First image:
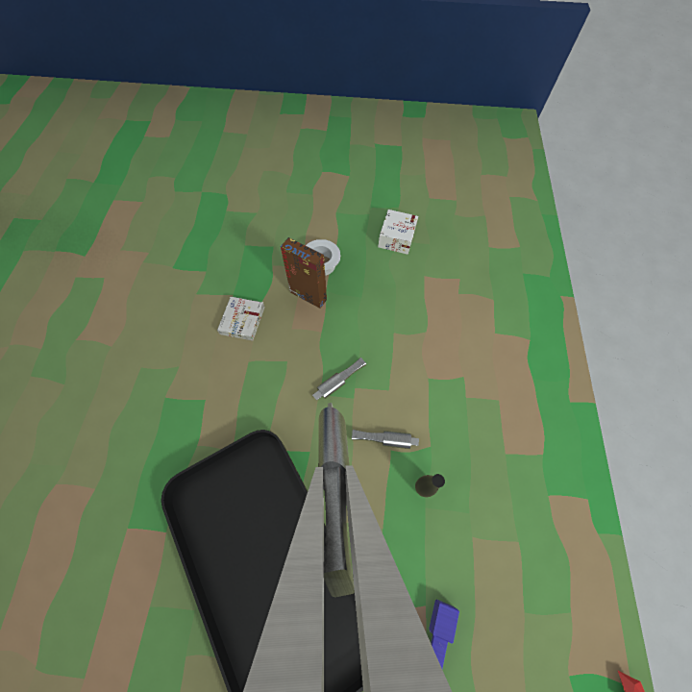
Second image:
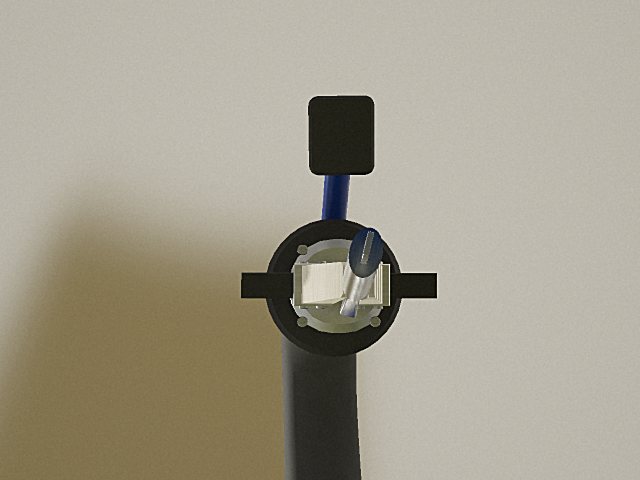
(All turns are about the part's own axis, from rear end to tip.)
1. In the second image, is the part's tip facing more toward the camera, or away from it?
Toward
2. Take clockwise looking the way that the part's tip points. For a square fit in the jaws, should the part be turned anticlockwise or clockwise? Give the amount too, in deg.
Clockwise, 14 degrees
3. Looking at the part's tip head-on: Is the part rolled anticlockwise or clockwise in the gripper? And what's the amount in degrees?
Clockwise, 14 degrees
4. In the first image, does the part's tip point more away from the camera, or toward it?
Away
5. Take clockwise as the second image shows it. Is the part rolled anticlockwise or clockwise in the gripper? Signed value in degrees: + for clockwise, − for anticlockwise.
14
